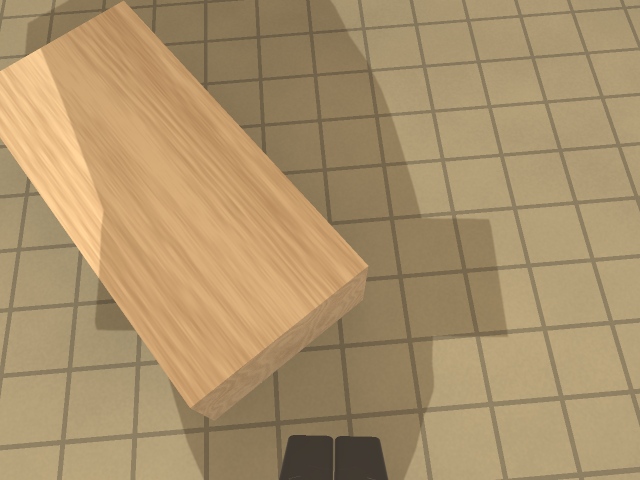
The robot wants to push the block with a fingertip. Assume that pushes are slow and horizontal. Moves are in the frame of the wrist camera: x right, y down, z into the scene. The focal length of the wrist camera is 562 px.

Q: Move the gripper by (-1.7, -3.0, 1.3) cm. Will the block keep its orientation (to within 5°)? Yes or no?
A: Yes
